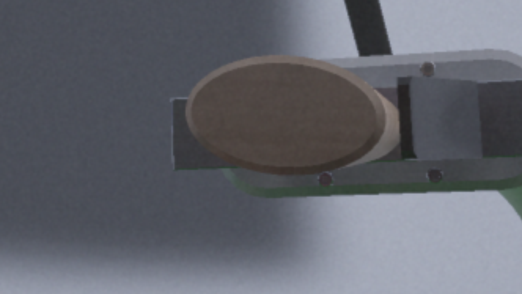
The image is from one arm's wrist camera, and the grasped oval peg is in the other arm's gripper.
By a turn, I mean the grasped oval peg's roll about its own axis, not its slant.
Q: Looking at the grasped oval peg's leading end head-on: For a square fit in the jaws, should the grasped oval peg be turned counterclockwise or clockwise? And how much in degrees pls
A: counterclockwise, 6°

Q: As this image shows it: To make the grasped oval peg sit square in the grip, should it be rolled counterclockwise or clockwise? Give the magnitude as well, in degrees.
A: counterclockwise, 6°

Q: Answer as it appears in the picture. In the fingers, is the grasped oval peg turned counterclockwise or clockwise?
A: clockwise
